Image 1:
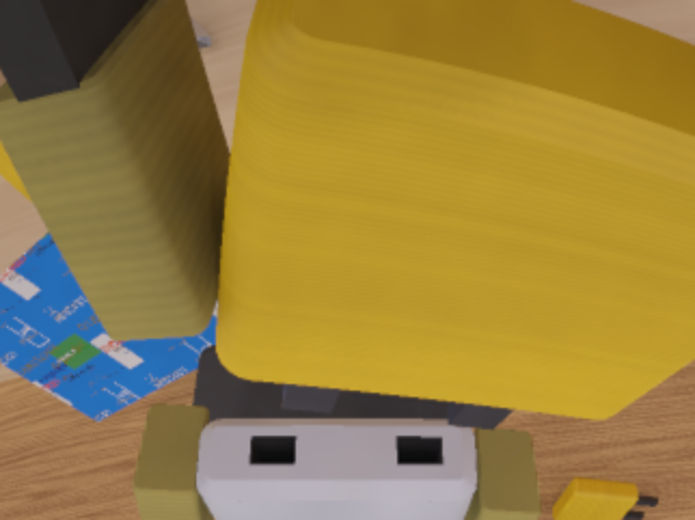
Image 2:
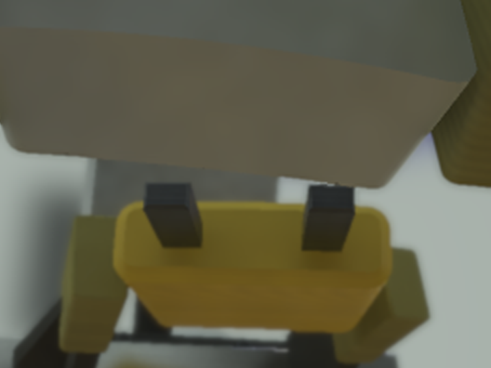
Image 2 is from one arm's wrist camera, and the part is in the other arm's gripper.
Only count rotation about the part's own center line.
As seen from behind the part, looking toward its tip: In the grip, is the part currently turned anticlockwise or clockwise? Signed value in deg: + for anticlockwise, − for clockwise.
2.9
